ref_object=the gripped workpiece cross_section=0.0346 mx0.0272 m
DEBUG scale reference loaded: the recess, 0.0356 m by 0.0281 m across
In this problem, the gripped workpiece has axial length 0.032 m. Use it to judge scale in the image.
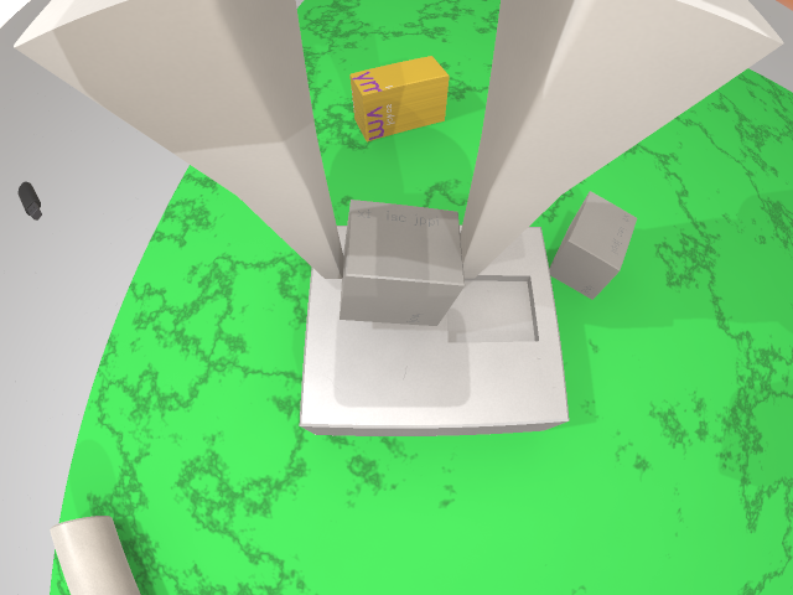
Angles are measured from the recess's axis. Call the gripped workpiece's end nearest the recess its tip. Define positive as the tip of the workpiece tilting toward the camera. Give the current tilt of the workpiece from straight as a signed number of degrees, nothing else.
4
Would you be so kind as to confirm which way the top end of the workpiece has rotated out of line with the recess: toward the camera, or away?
Away
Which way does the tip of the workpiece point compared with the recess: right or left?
Left
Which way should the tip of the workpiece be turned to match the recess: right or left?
Right
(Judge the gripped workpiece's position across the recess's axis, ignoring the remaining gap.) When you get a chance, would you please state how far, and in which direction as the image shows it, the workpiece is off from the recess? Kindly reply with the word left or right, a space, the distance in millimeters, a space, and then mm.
left 39 mm
